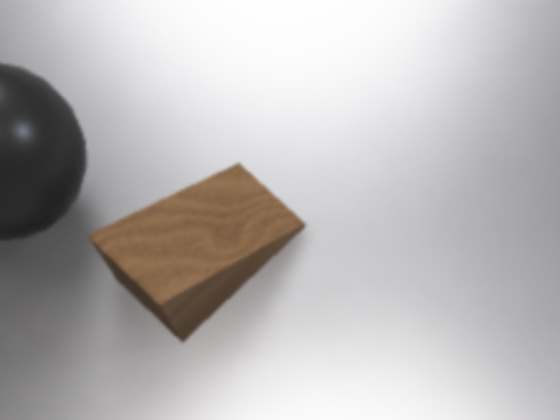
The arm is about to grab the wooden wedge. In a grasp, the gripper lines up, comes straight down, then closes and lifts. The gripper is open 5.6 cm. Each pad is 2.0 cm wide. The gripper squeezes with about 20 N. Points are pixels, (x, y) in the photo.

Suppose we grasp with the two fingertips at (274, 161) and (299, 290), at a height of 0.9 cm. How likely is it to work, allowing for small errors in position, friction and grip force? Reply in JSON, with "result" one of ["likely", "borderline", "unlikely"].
{"result": "unlikely"}
